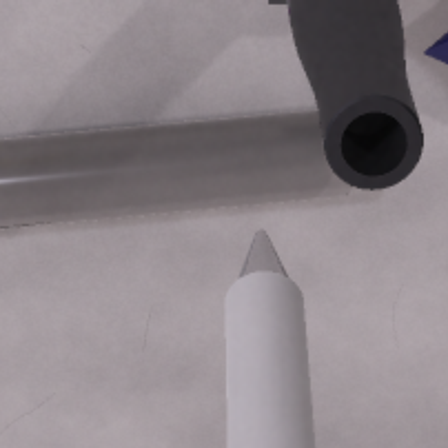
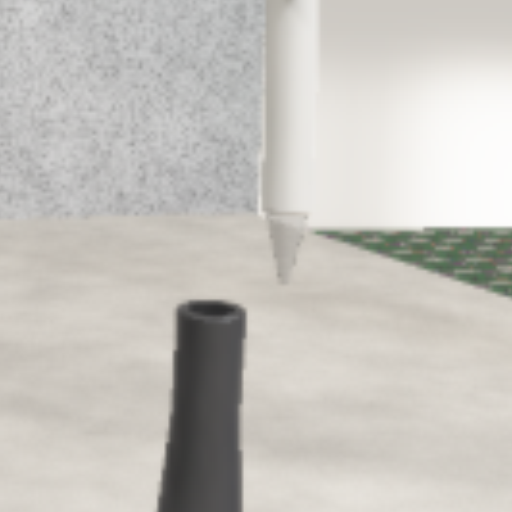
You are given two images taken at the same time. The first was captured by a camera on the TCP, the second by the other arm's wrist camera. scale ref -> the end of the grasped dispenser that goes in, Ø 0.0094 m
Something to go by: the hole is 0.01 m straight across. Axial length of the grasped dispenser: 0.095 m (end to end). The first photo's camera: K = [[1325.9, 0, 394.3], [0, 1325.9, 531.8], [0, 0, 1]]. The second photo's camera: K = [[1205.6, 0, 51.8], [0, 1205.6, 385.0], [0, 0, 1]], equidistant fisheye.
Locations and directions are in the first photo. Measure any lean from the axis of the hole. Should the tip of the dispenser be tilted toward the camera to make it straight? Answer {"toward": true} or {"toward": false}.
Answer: {"toward": false}

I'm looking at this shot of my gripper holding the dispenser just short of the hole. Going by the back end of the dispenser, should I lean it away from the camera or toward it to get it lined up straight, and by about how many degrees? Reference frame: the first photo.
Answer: Toward the camera, 9°

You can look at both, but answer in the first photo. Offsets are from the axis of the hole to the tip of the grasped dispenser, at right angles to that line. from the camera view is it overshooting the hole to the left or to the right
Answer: to the left

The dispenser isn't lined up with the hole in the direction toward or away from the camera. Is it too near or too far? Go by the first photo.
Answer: Too far

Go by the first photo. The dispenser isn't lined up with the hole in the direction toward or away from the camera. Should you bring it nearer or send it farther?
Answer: Nearer

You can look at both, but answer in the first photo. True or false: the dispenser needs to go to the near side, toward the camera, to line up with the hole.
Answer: True
